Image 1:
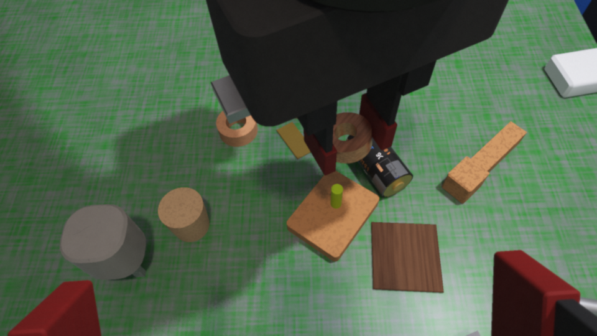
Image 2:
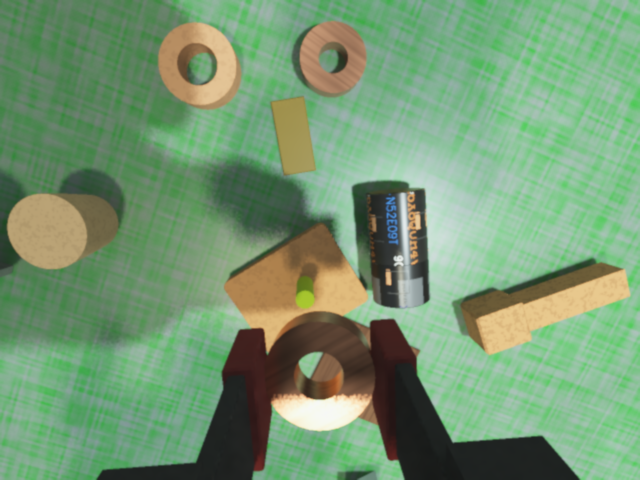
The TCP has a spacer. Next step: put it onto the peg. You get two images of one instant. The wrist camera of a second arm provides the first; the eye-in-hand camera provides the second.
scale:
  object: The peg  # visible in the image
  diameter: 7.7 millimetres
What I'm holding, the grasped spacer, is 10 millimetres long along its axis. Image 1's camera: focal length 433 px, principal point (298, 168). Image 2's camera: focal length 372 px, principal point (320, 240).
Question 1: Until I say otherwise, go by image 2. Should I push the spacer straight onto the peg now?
No. Tilt the spacer's tail end 5° to the right and 6° further from the camera, pivoting on its leading end. Move the spacer 4 mm to the left. Then push it straight on.
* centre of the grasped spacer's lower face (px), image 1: (347, 143)
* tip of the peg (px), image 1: (337, 189)
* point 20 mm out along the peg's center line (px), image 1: (338, 173)
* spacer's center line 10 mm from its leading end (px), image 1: (345, 132)
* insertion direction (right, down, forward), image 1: [0.04, 0.52, 0.86]
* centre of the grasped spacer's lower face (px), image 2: (320, 360)
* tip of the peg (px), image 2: (305, 299)
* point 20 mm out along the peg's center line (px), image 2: (305, 318)
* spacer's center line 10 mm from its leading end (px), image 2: (318, 375)
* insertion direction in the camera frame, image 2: [-0.04, -0.18, 0.98]
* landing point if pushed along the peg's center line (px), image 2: (315, 298)
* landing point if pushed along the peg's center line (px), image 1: (342, 186)
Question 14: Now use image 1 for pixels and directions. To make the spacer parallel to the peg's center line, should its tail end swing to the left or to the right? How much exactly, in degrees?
right, 8°
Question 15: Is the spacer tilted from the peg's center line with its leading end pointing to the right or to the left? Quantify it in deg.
right, 8°
